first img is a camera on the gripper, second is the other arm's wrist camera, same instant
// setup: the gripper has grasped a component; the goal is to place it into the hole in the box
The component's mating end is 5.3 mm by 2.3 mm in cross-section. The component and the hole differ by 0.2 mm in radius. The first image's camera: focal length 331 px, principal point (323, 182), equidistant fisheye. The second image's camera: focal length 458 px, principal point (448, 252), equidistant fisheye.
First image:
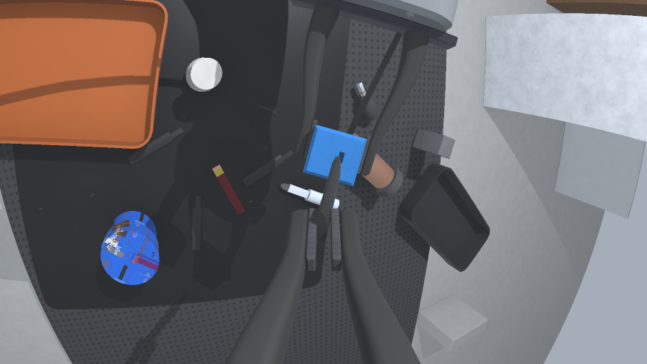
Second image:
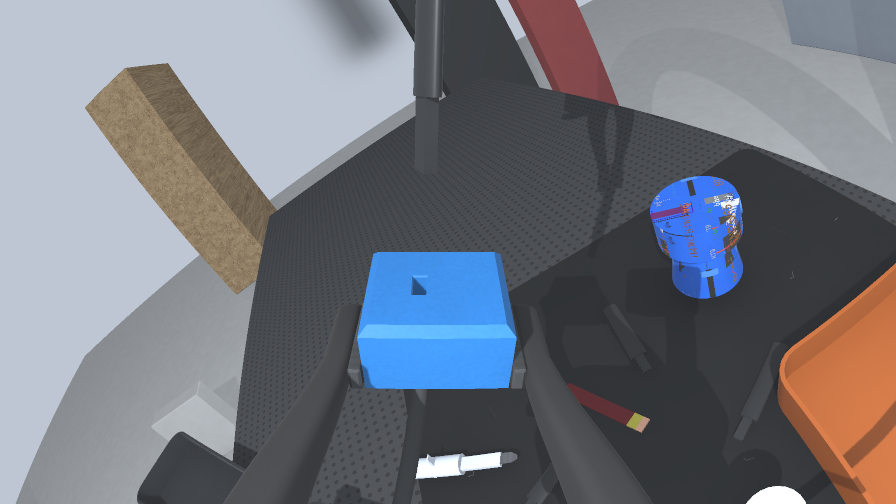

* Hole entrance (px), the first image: (340, 157)
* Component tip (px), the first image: (338, 161)
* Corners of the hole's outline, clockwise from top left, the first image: (339, 151), (344, 153), (341, 163), (336, 162)
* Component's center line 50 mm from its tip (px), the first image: (325, 209)
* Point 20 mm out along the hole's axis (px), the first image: (341, 161)
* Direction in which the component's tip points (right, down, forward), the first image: [0.12, -0.36, 0.93]
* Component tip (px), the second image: (425, 171)
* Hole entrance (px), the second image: (419, 284)
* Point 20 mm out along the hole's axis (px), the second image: (417, 193)
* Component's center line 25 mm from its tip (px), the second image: (429, 22)
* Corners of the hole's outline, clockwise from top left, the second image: (413, 276), (426, 276), (426, 294), (412, 294)
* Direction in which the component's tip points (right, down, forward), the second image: [-0.03, 0.93, 0.37]
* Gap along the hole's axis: 24.2 mm
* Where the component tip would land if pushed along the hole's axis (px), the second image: (426, 284)
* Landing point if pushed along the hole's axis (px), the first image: (338, 157)
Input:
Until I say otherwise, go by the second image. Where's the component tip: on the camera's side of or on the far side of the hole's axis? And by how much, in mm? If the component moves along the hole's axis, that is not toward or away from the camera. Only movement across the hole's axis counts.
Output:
Far side, 0.1 mm
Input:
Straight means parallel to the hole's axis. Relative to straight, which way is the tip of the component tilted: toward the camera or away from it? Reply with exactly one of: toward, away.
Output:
toward
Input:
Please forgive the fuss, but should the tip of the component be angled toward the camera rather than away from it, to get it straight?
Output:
No
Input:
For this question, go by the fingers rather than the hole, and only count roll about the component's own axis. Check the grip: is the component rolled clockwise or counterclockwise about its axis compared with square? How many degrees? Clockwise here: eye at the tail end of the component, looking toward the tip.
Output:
Counterclockwise, 5 degrees
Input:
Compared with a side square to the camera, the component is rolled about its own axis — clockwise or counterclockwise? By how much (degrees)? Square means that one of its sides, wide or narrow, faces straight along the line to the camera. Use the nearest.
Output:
Counterclockwise, 18 degrees
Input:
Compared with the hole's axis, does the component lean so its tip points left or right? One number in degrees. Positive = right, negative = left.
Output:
-2
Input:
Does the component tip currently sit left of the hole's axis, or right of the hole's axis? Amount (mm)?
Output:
Right, 1.4 mm
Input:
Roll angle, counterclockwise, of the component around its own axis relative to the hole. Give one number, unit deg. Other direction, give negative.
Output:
19
